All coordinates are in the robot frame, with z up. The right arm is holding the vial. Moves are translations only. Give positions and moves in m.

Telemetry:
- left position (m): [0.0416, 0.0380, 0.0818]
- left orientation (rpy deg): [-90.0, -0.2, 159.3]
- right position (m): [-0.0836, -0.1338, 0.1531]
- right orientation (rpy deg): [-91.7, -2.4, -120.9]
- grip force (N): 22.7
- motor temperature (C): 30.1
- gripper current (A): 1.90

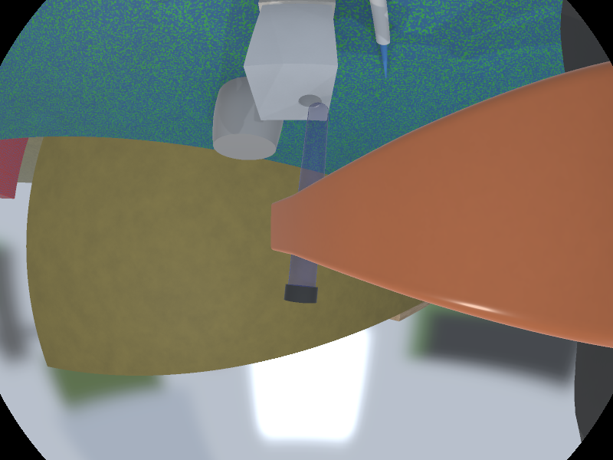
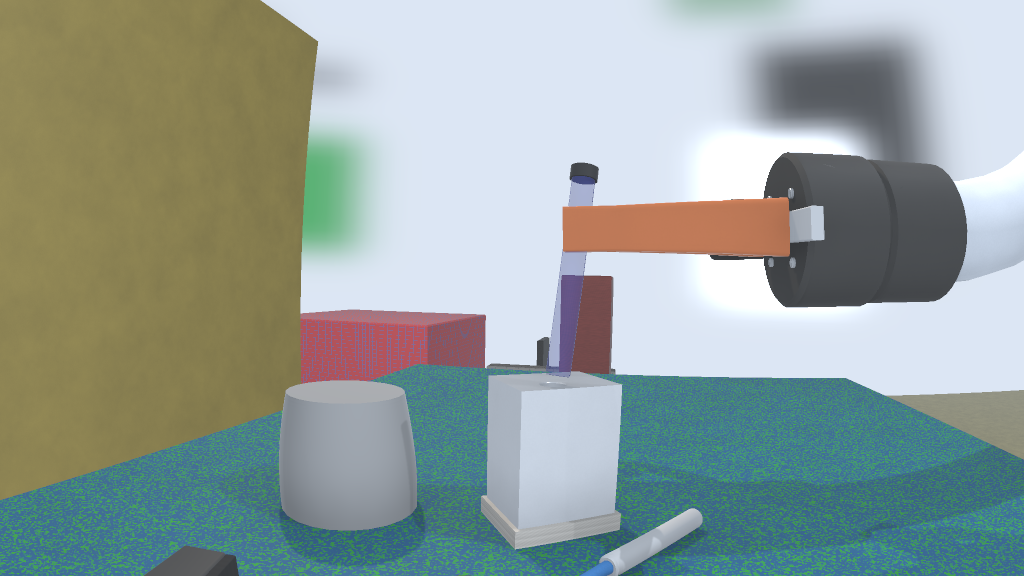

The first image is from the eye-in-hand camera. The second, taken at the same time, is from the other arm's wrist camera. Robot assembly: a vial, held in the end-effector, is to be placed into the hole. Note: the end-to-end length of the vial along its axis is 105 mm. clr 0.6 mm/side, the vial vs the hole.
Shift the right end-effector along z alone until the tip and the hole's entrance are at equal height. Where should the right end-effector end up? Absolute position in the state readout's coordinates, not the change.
[-0.0836, -0.1338, 0.1480]

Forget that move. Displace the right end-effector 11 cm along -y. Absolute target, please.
[-0.0836, -0.2438, 0.1531]
